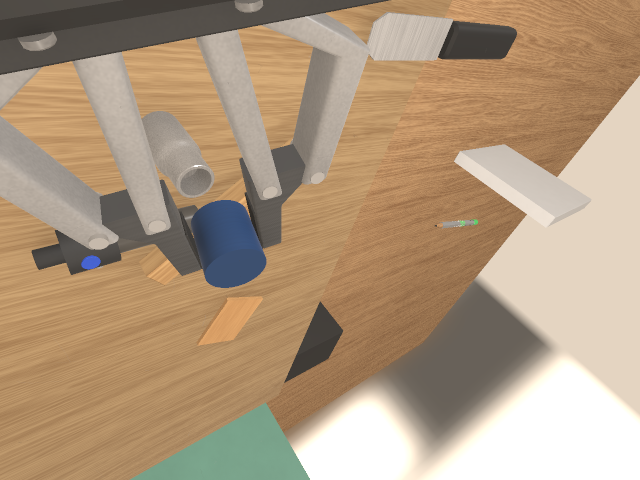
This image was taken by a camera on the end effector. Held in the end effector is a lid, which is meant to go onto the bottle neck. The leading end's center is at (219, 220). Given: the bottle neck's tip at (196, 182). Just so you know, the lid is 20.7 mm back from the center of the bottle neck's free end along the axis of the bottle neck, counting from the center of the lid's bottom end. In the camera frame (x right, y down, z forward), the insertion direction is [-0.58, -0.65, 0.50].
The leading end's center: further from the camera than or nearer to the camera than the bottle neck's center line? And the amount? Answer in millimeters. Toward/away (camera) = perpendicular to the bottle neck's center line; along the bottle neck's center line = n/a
further, 2.5 mm
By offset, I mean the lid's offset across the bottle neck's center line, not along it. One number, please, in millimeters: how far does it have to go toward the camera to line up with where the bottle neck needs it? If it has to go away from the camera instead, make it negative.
+2.5 mm
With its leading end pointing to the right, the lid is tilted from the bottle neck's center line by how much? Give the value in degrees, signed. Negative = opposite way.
12
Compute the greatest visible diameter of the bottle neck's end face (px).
40 px
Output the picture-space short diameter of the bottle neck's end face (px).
30 px
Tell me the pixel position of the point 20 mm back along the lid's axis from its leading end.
(234, 262)
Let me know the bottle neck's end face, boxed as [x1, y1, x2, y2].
[176, 165, 214, 198]
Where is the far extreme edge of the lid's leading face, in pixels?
(230, 235)
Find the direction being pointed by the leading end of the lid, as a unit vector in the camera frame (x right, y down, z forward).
[-0.39, -0.74, 0.55]
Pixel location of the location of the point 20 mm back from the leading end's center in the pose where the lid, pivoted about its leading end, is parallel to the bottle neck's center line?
(245, 256)
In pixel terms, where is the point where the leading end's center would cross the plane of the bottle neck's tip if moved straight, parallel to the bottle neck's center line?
(196, 187)
